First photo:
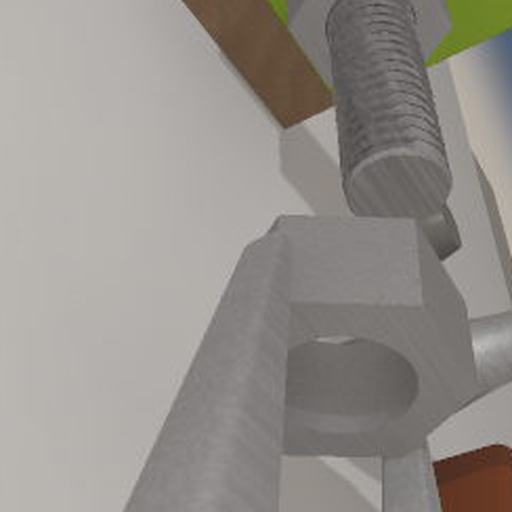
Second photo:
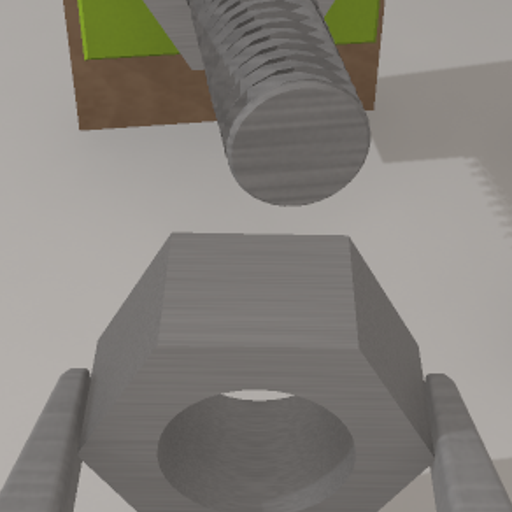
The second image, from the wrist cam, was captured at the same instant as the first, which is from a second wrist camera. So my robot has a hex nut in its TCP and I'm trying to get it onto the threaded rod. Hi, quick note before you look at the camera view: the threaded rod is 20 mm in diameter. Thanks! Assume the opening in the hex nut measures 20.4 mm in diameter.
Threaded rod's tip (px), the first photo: (398,192)
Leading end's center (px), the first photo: (344,298)
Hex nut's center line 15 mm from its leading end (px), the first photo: (342,376)
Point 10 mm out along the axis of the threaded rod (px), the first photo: (405,234)
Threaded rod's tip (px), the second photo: (300,149)
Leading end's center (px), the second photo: (258,341)
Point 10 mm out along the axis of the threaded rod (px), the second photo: (315,194)
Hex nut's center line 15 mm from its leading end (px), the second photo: (256,442)
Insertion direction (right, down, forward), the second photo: [-0.17, -0.66, 0.74]
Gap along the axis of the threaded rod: 26.5 mm
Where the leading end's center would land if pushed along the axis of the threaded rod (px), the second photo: (228,205)
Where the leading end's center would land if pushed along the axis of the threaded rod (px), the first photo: (333,176)
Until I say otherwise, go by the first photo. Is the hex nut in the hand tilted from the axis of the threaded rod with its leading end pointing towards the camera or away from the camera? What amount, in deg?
Away, 9°
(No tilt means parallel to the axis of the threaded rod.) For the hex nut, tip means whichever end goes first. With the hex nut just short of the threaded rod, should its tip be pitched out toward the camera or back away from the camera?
Out toward the camera
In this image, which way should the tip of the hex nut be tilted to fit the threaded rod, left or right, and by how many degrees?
Left, 4 degrees
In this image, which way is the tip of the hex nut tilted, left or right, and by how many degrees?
Right, 4 degrees
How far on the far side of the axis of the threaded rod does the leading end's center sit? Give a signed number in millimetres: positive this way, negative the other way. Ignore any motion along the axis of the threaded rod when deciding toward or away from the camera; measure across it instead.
-5.9
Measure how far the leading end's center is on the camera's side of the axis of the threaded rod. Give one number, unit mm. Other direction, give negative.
5.9
